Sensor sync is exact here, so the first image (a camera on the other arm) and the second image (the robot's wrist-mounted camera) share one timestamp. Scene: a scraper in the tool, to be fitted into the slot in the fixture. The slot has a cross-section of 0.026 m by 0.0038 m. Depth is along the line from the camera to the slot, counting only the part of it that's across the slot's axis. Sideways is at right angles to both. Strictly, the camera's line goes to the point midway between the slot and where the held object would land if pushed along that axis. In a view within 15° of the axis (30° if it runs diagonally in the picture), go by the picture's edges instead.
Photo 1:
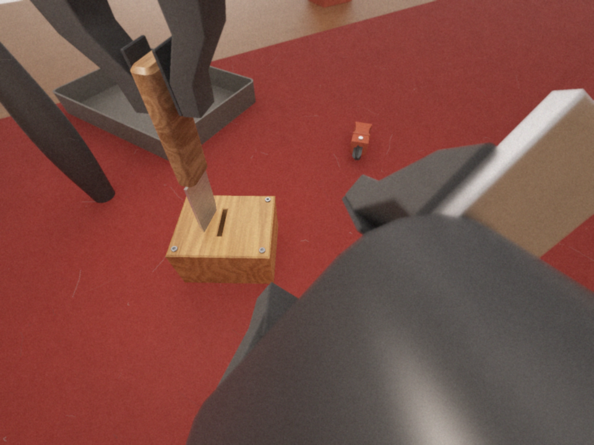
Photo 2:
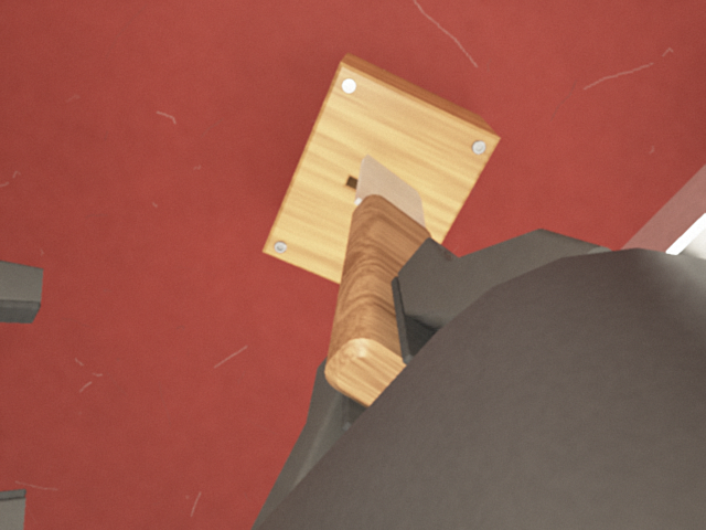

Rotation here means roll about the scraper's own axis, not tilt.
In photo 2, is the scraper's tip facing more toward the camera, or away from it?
away
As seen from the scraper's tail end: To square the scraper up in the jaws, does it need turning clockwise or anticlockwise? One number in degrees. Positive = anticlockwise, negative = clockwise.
0
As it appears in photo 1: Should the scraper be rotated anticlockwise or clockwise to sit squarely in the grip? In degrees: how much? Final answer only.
0 degrees
